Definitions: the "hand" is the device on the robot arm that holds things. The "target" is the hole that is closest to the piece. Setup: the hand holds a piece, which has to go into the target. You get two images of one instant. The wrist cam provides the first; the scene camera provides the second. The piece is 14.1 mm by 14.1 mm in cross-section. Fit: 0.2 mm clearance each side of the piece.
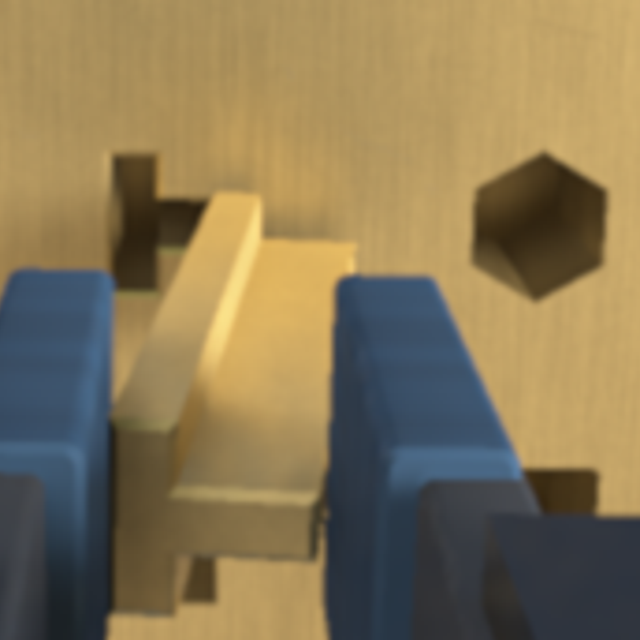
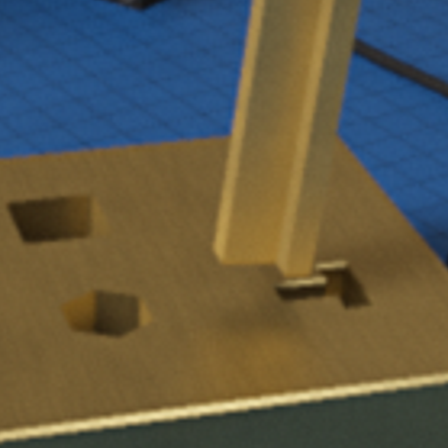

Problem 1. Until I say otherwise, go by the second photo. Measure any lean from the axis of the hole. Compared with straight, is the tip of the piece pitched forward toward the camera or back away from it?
The tip is pitched forward toward the camera.

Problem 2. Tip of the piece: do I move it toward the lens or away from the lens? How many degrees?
Away from the lens, 2°

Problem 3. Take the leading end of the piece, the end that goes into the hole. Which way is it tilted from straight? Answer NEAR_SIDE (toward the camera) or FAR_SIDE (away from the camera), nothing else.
NEAR_SIDE

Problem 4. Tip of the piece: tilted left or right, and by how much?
Left by 6°

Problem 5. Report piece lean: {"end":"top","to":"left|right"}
{"end":"top","to":"right"}

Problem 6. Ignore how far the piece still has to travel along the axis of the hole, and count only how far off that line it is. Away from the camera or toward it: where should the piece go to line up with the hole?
Away from it

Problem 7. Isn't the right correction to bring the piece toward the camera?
No

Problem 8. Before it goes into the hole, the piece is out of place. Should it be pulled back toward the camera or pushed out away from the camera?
Pushed out

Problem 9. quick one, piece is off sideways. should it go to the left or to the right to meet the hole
to the right
